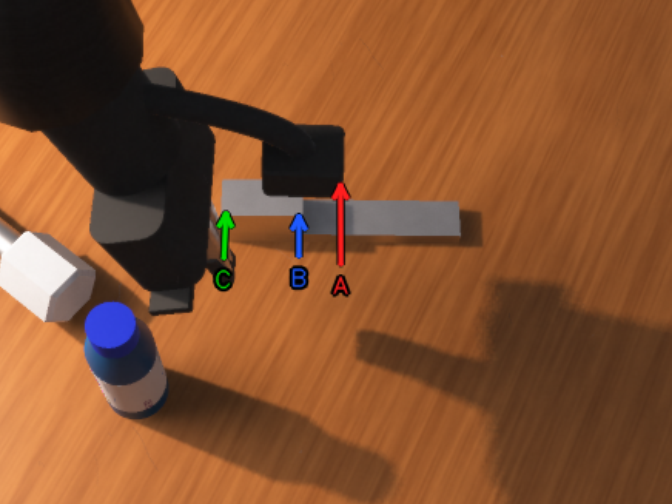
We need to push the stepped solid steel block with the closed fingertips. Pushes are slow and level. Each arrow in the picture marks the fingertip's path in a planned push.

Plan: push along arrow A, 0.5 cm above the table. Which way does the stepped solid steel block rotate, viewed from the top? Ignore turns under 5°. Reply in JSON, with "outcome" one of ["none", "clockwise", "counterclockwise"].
{"outcome": "counterclockwise"}
